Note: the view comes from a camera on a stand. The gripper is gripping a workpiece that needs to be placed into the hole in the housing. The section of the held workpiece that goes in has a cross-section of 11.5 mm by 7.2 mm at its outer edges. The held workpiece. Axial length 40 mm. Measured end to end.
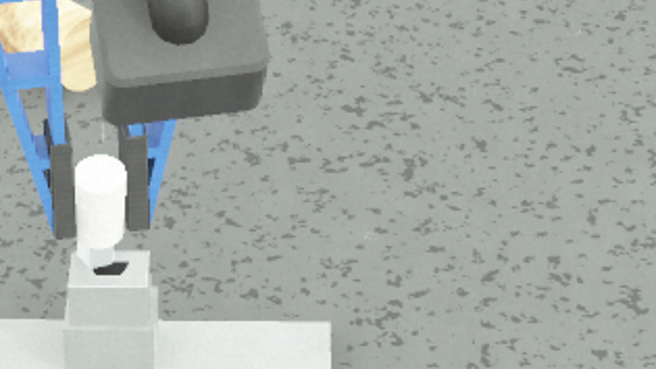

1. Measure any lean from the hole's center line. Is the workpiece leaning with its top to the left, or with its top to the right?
Top to the right

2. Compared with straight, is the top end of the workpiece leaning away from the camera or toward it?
Toward

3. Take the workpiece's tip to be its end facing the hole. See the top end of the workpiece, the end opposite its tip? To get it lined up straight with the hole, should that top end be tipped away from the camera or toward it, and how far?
Away from the camera, 17.8 degrees.

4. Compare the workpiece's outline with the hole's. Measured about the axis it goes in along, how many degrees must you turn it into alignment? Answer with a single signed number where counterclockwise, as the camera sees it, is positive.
-21.6 degrees

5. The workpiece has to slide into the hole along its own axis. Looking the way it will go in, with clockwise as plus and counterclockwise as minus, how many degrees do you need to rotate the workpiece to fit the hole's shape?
+21.6°

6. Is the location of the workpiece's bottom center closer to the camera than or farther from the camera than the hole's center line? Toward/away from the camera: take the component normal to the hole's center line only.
Farther

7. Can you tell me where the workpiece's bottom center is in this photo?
[97, 258]

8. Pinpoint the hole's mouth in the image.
[109, 268]

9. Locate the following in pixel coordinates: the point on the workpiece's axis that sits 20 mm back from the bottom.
[99, 217]

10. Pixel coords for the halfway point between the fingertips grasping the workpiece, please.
[99, 220]

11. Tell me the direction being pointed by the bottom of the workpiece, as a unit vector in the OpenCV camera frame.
[0.01, 0.61, 0.79]

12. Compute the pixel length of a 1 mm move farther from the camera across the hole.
1.8

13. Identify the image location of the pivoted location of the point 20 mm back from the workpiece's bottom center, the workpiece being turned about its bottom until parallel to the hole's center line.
[95, 203]

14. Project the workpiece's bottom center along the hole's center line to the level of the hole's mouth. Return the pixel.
[98, 261]
